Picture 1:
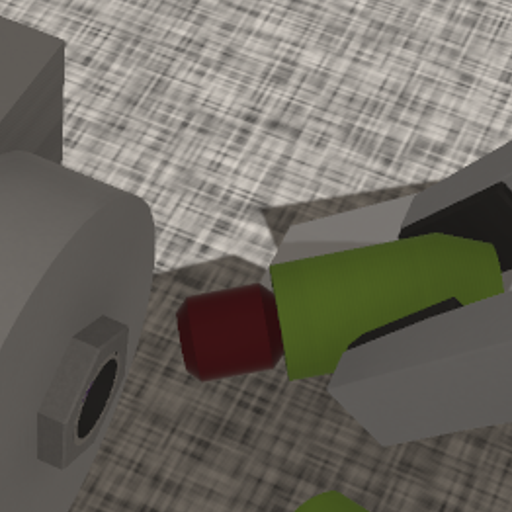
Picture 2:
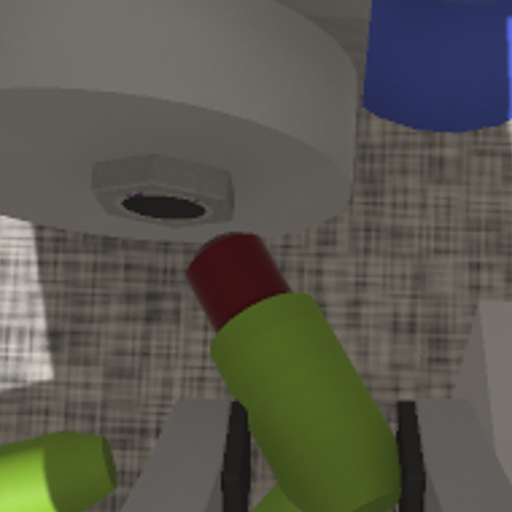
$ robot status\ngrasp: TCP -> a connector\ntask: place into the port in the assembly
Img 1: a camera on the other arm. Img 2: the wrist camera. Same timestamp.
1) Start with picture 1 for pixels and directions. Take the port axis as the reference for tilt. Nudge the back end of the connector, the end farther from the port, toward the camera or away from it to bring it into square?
Toward the camera
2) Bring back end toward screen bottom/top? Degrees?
Toward screen bottom, 34°
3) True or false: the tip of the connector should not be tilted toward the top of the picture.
False
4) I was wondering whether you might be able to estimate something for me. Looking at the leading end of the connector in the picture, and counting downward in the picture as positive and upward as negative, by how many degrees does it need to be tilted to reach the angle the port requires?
-34°
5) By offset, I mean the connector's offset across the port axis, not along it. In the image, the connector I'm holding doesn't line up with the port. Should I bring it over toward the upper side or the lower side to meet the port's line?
lower
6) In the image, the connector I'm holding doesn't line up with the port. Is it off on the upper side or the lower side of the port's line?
upper
